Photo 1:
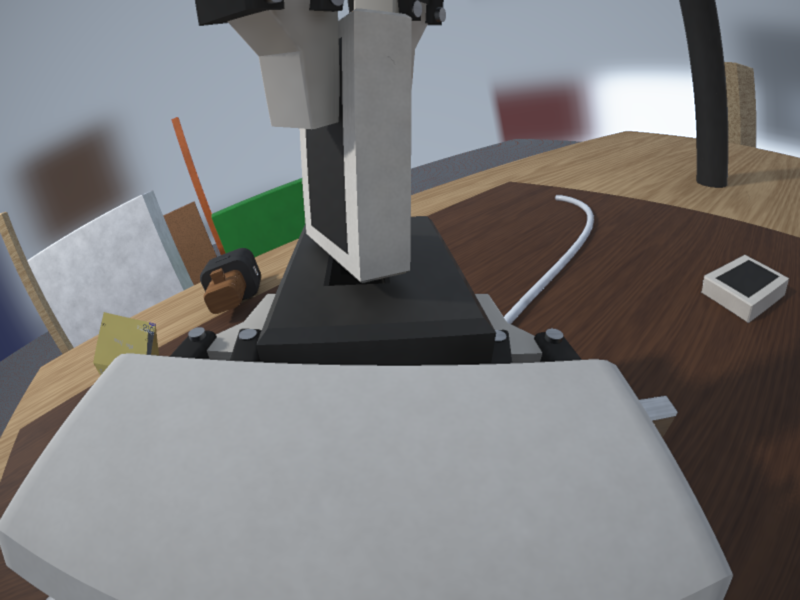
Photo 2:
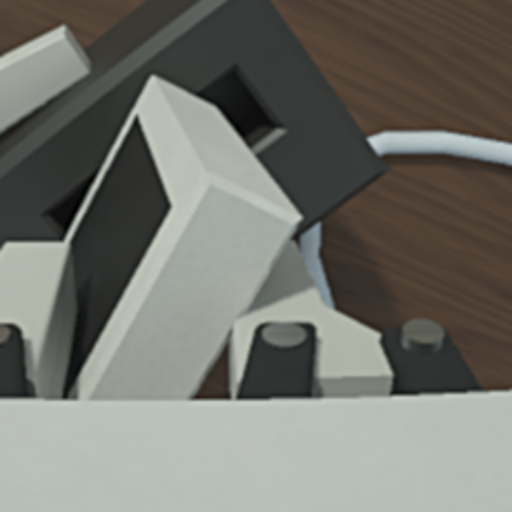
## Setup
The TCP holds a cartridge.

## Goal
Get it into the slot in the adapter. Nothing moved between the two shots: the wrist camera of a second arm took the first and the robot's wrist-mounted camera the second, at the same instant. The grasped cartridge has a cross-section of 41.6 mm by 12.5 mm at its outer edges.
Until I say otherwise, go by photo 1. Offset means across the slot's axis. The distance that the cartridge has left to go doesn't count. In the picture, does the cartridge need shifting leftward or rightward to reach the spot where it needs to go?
It needs shifting rightward.
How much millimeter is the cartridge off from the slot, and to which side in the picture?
2 mm to the left
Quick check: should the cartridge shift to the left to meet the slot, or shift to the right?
It should shift to the right.
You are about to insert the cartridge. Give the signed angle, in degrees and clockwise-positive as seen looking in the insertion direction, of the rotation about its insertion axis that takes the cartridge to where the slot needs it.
+24°
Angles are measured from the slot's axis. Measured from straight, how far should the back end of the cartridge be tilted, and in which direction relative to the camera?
2°, toward the camera
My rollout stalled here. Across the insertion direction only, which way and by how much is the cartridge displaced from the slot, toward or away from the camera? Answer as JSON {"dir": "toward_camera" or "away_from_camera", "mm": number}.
{"dir": "toward_camera", "mm": 7}
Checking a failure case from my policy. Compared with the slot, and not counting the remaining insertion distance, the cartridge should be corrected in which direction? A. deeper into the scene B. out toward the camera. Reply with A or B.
A
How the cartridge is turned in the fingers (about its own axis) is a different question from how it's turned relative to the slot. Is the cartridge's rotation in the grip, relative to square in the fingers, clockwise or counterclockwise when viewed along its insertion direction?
Clockwise
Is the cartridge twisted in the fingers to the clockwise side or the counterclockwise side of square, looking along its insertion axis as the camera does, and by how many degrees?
the clockwise side, 30 degrees
